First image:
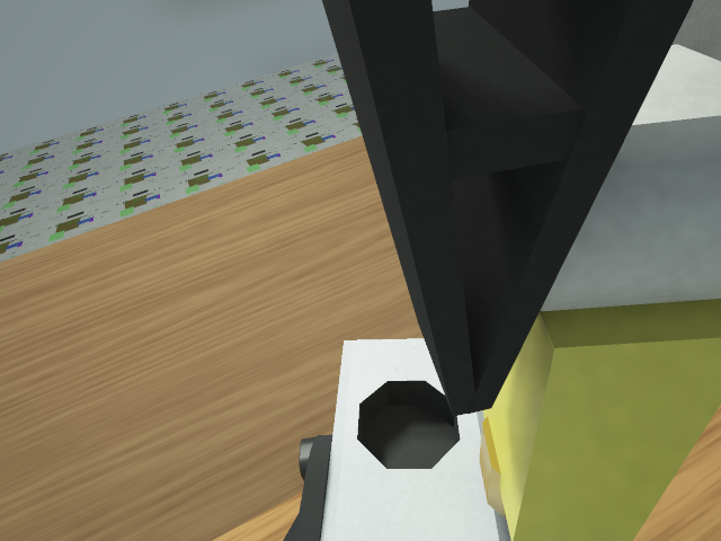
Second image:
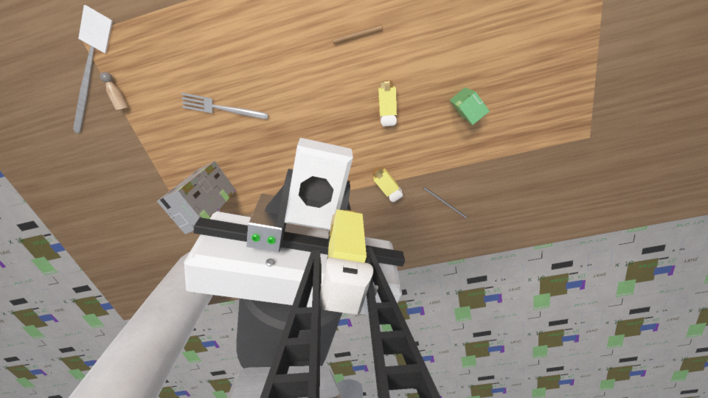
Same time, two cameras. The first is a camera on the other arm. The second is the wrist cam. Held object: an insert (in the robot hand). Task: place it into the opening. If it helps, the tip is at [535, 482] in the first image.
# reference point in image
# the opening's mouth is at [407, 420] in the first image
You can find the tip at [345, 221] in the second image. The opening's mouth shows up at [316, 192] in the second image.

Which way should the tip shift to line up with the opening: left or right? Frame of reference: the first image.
left
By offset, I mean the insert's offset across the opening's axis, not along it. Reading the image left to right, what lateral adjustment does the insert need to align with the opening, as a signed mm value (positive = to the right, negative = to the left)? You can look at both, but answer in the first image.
-19 mm
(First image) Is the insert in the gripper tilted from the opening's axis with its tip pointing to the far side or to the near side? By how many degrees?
1.3 deg to the far side
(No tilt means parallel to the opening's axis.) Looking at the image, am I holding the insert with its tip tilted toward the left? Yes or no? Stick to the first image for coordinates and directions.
No
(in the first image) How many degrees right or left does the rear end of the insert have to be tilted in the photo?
1.8° right.
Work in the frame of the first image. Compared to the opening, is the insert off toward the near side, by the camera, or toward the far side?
Toward the near side, 8 mm.
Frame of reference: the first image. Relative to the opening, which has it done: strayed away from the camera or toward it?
toward
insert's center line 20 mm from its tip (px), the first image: [557, 393]
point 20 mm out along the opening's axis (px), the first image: [403, 336]
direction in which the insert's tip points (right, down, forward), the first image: [0.13, 0.78, 0.61]
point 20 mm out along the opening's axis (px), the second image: [313, 212]
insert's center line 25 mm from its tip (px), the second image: [345, 251]
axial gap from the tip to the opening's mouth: 3 mm
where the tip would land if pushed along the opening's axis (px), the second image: [345, 218]
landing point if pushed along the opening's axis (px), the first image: [532, 492]
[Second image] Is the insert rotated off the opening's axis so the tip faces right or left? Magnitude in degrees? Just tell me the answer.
2.2 deg right
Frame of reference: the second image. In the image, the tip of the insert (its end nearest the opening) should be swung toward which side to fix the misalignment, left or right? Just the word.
left
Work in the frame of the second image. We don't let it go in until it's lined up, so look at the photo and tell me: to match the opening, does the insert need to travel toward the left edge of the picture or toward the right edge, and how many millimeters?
Toward the left edge, 15 mm
